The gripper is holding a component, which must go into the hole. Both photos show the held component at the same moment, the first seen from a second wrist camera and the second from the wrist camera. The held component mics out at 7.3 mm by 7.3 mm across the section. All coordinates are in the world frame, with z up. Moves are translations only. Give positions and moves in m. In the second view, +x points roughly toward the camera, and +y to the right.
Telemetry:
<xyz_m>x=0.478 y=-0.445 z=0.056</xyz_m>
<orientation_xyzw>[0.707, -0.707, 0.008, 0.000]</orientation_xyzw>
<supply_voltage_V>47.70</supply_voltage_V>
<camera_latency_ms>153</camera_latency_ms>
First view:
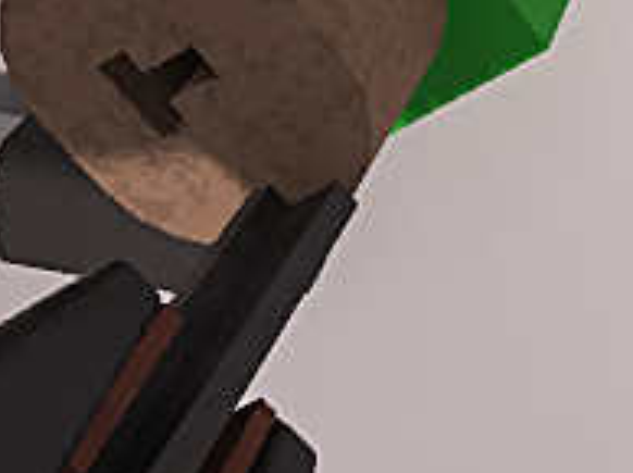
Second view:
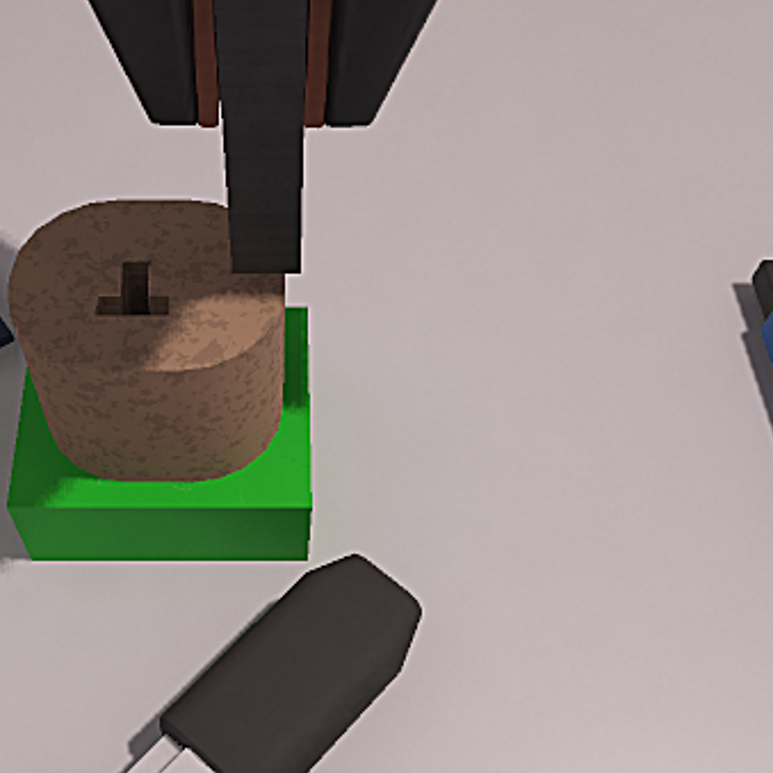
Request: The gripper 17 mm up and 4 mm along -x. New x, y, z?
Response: x=0.474 y=-0.445 z=0.073
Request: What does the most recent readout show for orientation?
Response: [0.707, -0.707, 0.008, 0.000]
